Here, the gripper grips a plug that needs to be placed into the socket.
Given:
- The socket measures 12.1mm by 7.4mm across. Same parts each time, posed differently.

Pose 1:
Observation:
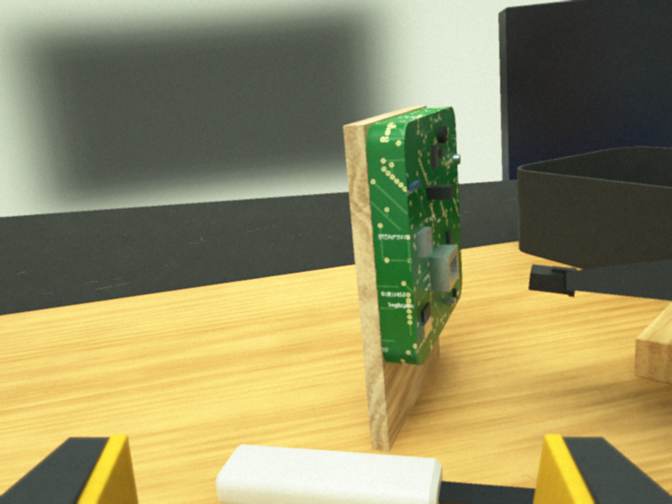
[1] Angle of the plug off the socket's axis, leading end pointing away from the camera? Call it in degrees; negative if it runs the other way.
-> -3
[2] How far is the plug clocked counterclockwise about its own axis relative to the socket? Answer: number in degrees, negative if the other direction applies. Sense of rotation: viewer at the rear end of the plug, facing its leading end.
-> -1
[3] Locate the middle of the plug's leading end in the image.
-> (530, 276)
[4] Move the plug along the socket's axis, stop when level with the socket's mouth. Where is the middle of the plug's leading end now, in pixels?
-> (454, 274)

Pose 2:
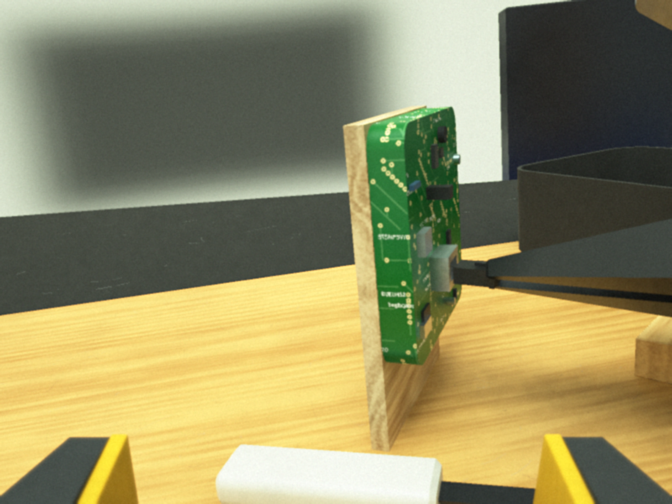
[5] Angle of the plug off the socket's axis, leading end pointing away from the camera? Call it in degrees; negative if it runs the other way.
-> 4
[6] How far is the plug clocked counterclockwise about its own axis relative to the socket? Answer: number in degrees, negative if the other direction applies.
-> 0
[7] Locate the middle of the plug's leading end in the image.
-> (457, 271)
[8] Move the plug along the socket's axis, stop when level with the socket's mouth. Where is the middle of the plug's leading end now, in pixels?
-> (454, 271)

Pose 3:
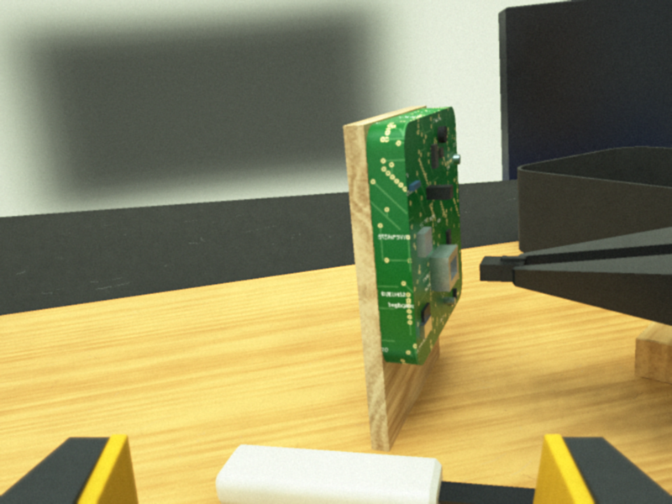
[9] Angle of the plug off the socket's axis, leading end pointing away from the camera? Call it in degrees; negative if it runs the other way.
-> 0
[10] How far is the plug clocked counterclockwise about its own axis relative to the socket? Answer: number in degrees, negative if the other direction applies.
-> 0
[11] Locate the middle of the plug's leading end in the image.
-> (481, 268)
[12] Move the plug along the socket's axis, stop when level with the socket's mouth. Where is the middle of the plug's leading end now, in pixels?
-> (453, 267)
